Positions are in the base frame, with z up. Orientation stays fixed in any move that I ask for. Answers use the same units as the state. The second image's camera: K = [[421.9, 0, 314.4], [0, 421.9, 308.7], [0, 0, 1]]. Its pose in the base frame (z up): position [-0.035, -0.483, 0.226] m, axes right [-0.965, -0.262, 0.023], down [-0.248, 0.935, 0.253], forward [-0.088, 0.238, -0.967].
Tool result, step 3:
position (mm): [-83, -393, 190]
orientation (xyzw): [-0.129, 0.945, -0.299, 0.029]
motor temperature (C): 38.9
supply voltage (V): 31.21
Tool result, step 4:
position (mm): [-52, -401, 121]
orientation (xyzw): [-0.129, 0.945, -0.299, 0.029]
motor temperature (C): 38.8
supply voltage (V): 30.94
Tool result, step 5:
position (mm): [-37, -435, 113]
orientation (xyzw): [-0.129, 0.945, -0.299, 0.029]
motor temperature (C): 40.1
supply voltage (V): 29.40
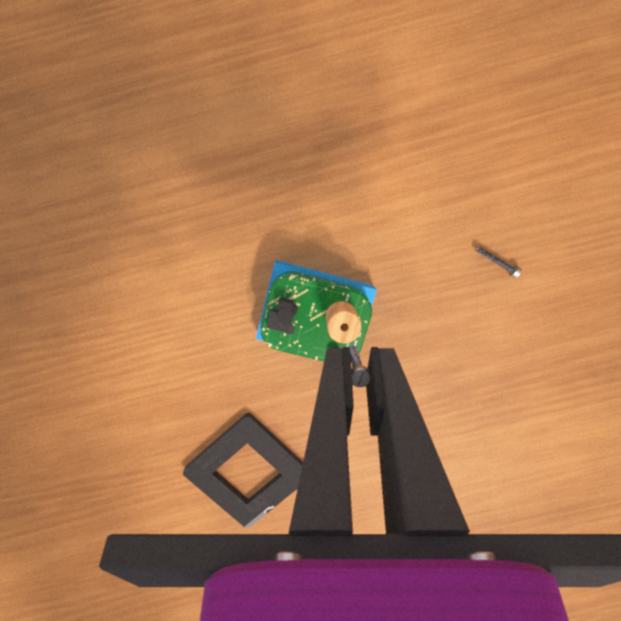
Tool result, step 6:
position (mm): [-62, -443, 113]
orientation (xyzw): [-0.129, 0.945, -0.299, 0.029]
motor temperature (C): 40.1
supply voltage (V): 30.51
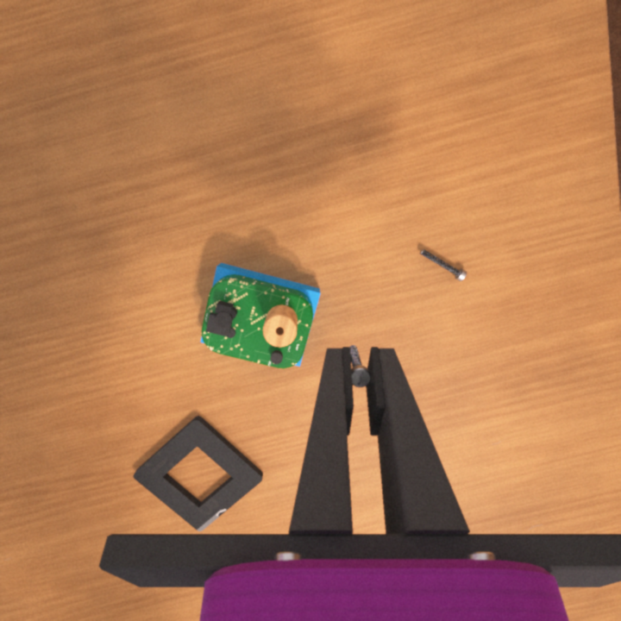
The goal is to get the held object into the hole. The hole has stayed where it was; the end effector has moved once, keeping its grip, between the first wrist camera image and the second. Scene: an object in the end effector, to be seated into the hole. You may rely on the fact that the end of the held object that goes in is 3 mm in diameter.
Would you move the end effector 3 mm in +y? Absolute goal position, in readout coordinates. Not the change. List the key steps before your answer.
Now at [-62, -443, 113]
Move by [0, 3, 0]
x: -62 + 0 = -62
y: -443 + 3 = -440
z: 113 + 0 = 113
Answer: [-62, -440, 113]
